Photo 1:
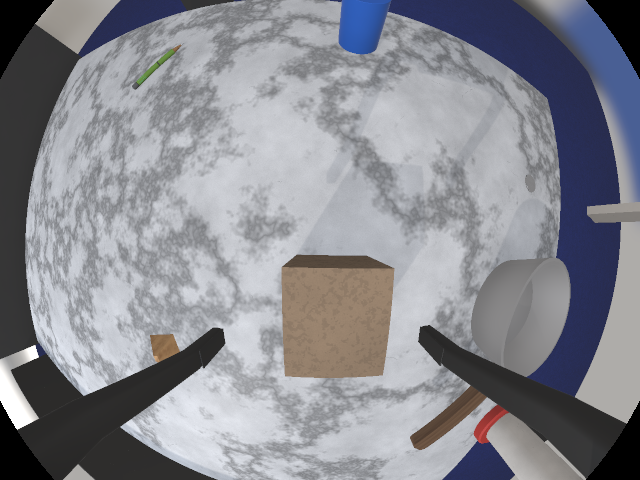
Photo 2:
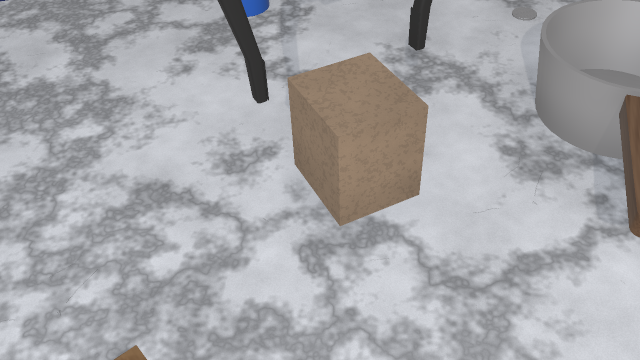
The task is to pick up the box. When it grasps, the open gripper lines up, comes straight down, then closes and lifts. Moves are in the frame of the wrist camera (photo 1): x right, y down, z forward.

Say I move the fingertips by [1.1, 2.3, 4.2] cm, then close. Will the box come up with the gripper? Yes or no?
Yes

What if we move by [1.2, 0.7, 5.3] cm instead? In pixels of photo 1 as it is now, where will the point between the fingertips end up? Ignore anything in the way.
[337, 318]

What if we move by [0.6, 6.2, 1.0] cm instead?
[330, 413]

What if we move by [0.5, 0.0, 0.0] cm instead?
[330, 341]

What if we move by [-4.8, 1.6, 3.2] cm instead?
[250, 339]

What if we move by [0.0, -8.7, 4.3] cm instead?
[321, 186]

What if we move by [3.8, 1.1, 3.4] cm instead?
[378, 331]

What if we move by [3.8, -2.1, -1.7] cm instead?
[410, 309]

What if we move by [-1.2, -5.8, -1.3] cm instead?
[293, 221]
